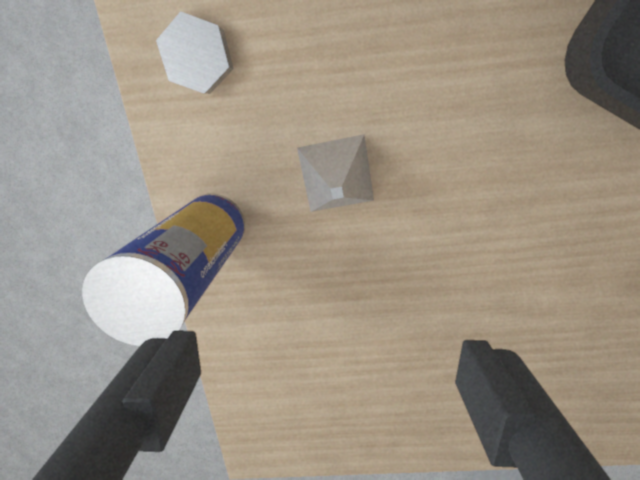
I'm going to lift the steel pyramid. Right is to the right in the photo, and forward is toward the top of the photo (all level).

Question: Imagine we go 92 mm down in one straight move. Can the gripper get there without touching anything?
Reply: Yes.
